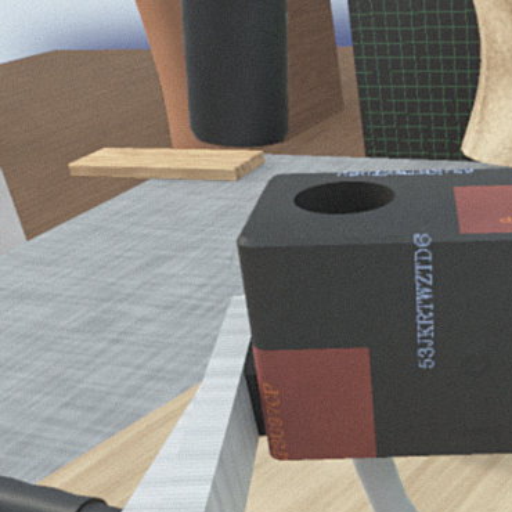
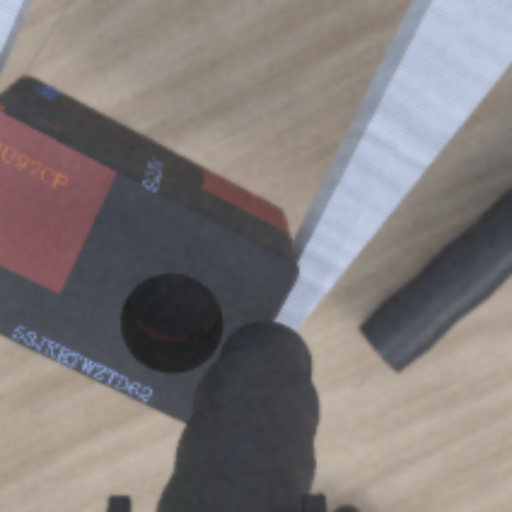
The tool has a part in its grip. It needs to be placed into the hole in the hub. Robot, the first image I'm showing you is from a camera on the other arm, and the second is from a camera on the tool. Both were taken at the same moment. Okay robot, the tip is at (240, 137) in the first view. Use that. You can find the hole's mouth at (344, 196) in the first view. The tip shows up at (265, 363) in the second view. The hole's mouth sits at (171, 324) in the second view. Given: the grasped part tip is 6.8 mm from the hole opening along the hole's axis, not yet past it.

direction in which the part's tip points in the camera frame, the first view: [-0.07, 0.90, 0.43]
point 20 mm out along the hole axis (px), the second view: (165, 389)
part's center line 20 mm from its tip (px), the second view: (250, 439)
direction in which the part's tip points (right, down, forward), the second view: [0.09, -0.45, 0.89]
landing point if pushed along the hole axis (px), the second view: (263, 342)
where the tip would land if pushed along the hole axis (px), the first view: (250, 207)

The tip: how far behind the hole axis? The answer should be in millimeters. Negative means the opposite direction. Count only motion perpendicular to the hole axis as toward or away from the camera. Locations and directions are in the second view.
2

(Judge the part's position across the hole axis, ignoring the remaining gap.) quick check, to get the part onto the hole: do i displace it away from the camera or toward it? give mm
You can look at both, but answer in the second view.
toward the camera, 2 mm

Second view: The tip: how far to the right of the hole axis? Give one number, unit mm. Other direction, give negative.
9

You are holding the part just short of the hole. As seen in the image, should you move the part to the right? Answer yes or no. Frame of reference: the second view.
No

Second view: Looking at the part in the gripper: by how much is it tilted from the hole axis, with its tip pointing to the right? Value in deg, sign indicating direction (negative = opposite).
6

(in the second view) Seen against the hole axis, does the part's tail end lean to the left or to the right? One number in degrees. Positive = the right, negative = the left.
-6

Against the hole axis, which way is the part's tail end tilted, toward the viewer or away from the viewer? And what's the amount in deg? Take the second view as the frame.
0°

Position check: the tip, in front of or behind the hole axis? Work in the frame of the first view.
in front

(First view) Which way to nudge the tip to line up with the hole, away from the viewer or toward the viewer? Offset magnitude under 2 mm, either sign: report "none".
none

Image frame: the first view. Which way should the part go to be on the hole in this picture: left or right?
right

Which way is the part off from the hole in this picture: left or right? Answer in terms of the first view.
left
